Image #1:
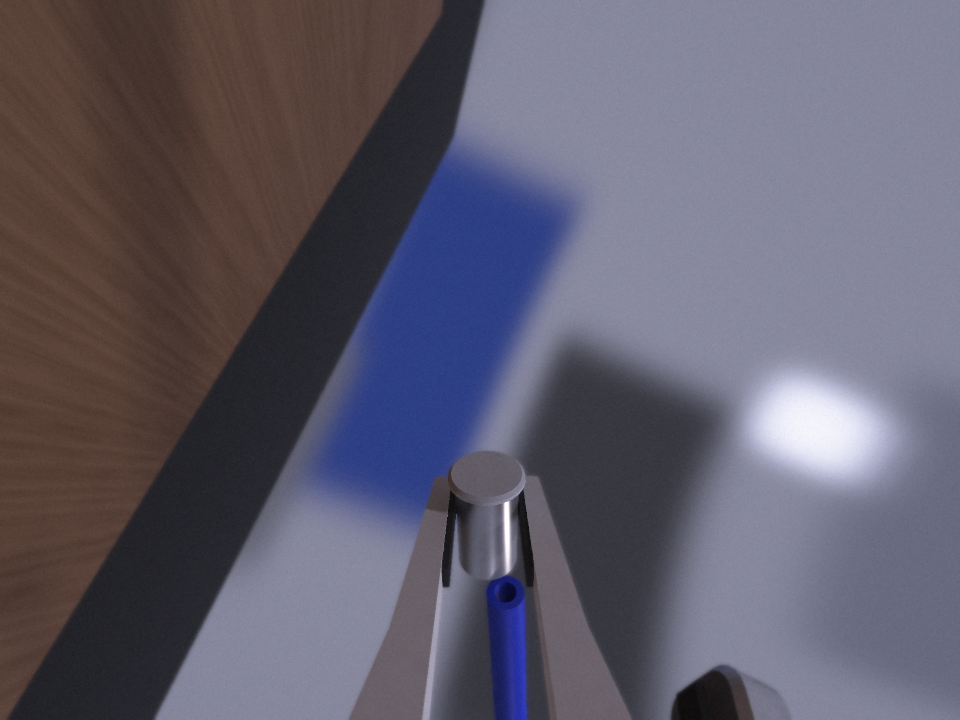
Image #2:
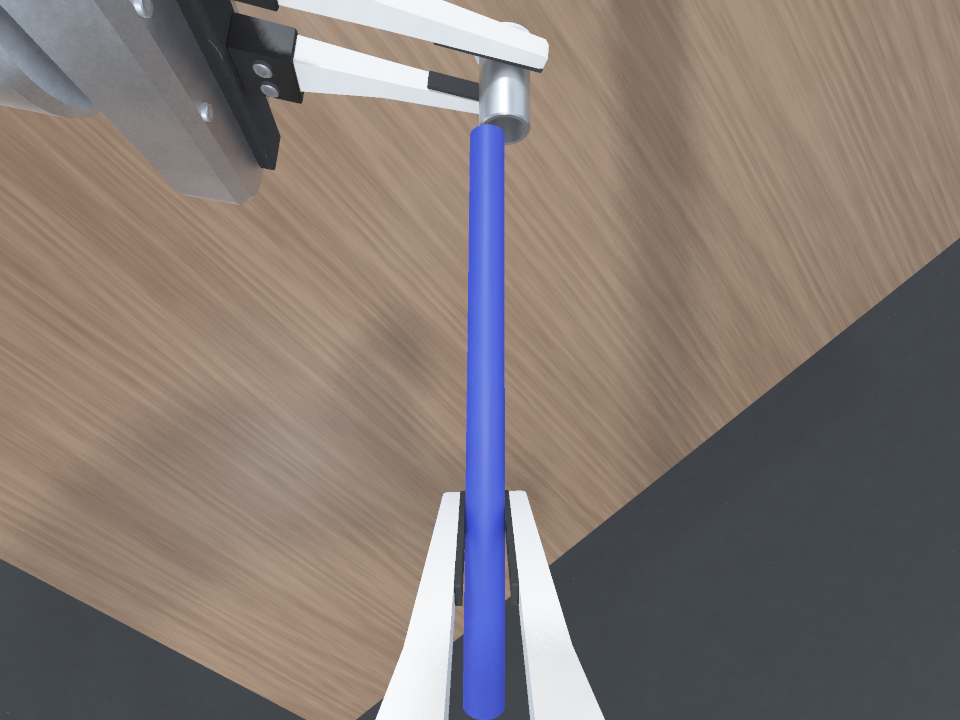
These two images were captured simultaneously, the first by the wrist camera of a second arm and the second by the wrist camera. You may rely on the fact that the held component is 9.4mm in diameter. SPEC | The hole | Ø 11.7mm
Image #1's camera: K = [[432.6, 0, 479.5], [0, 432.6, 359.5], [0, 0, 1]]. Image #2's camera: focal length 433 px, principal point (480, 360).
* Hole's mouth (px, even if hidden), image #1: (487, 555)
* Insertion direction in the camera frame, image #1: [-0.02, -0.91, -0.42]
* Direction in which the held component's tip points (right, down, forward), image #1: [-0.05, -0.91, -0.40]
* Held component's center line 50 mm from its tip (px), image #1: (510, 711)
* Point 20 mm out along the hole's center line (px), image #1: (488, 608)
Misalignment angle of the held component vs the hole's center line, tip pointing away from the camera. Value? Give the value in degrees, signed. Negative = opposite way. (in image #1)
1
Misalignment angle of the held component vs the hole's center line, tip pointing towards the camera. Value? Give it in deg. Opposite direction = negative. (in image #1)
-1
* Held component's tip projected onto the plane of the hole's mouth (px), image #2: (487, 117)
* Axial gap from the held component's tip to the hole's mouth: 5.3 mm
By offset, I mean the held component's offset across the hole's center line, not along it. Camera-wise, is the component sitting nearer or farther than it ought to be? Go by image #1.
nearer
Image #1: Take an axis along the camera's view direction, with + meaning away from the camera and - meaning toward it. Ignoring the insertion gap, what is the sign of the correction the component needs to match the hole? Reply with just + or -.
+
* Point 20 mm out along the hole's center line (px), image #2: (504, 197)
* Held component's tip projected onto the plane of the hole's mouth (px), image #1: (505, 576)
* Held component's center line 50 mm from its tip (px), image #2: (486, 315)
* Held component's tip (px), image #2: (487, 136)
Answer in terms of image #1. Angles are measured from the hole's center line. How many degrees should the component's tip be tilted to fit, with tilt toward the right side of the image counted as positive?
2°
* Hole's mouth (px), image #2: (504, 130)
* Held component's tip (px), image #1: (505, 591)
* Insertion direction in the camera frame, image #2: [0.00, -0.99, 0.11]
